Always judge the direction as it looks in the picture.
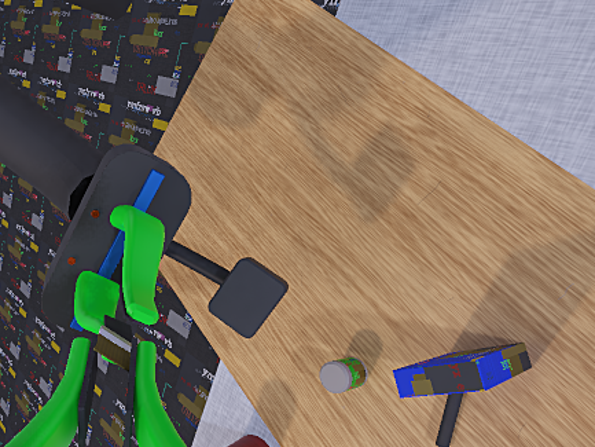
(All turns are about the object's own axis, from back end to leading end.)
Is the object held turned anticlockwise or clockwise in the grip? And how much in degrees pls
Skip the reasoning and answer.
Clockwise, 31°
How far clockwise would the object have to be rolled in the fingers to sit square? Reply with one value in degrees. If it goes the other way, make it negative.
-31
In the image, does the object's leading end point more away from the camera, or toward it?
Away
